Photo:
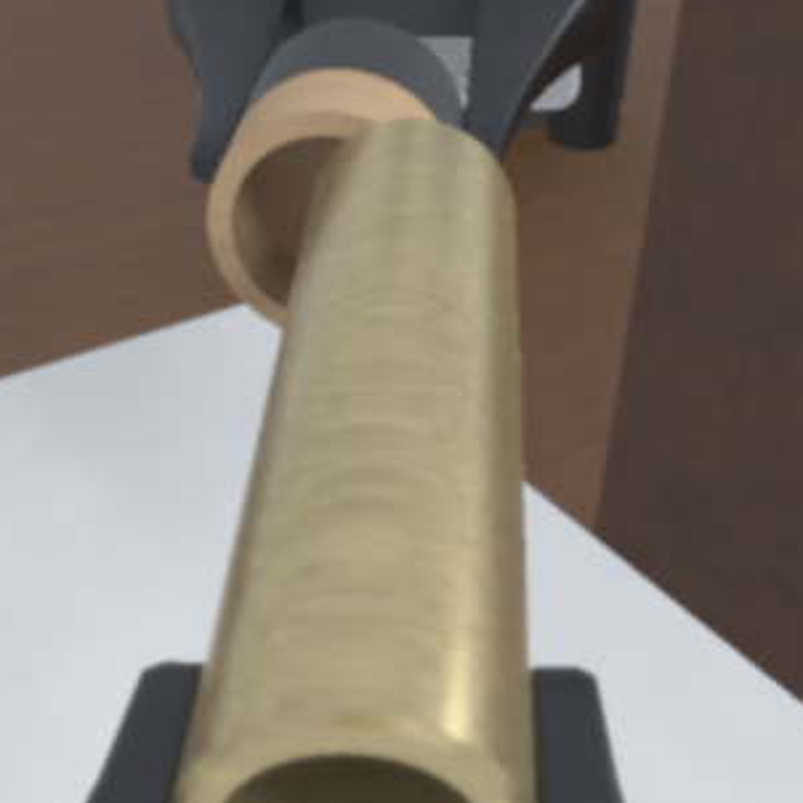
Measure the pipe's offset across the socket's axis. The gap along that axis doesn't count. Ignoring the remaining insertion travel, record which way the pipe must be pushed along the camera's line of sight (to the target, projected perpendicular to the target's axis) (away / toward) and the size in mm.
Away, 6 mm
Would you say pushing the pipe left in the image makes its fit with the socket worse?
No
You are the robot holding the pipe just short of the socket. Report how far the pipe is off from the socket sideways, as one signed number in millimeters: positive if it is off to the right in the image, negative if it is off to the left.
+12 mm
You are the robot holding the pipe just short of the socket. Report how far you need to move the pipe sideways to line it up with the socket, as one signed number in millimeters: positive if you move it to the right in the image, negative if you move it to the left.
-12 mm
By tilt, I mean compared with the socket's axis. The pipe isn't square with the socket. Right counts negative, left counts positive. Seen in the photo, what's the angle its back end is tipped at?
-2°
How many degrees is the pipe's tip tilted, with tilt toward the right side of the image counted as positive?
-2°
